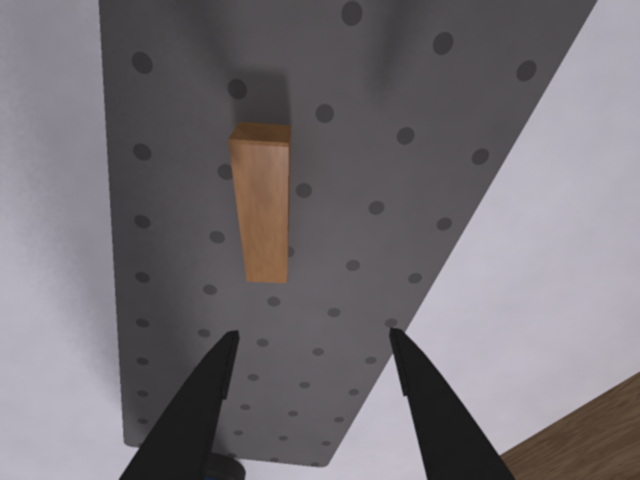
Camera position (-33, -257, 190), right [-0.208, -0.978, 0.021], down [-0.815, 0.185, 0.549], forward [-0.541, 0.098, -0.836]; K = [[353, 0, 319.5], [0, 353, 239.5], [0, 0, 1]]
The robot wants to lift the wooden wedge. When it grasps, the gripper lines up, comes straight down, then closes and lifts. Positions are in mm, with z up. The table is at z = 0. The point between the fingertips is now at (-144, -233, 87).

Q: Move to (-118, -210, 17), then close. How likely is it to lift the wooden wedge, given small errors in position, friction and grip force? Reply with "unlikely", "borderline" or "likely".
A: borderline
